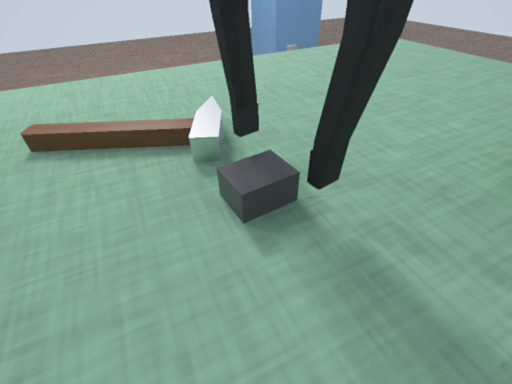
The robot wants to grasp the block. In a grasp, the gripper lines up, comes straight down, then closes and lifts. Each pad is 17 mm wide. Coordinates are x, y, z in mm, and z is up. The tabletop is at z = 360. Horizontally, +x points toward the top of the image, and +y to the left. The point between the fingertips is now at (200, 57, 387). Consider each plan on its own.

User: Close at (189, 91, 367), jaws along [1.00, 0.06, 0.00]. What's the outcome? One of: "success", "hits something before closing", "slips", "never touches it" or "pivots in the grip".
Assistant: slips

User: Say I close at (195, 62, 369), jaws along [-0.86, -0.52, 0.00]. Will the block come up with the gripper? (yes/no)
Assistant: yes

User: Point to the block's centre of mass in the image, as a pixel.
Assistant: (257, 184)

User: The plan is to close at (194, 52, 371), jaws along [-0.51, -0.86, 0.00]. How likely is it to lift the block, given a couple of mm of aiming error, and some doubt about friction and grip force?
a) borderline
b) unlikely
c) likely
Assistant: a

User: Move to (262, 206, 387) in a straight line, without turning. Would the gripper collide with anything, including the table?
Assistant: No

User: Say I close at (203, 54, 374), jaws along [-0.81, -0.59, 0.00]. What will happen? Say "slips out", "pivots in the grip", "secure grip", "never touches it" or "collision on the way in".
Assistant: secure grip

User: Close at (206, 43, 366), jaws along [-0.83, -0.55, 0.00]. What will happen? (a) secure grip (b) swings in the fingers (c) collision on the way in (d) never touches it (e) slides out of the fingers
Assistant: d

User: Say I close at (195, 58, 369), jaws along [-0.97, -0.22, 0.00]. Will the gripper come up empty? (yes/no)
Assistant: no

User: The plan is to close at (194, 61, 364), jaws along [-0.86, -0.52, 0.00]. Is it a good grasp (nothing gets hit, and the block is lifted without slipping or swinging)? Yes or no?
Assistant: Yes
